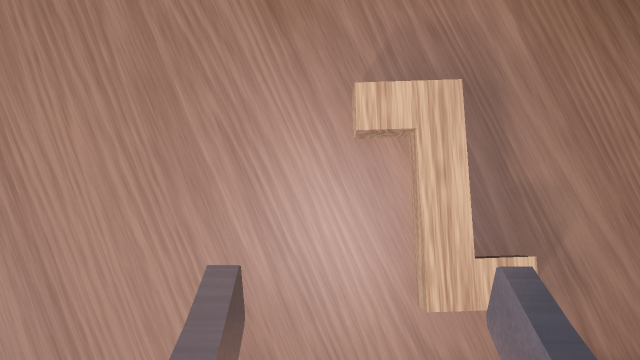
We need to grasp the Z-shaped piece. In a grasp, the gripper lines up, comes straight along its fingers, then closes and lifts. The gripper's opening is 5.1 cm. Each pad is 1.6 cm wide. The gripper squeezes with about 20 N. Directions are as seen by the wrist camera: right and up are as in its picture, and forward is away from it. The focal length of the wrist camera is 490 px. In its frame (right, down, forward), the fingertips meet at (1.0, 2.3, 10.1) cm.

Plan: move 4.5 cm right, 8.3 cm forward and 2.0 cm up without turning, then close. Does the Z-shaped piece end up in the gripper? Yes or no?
Yes

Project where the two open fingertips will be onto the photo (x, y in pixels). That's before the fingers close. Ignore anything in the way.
(397, 188) and (533, 188)

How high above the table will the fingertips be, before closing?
1.1 cm

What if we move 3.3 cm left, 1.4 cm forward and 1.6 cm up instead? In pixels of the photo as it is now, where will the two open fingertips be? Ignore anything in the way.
(109, 210) and (328, 211)

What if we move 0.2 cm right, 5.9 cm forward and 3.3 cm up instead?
(276, 148) and (432, 148)

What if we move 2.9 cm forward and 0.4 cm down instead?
(260, 282) and (452, 283)

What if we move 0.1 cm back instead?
(242, 292) and (492, 293)

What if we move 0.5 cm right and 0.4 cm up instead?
(267, 272) and (515, 273)

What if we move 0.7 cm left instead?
(209, 290) and (457, 292)
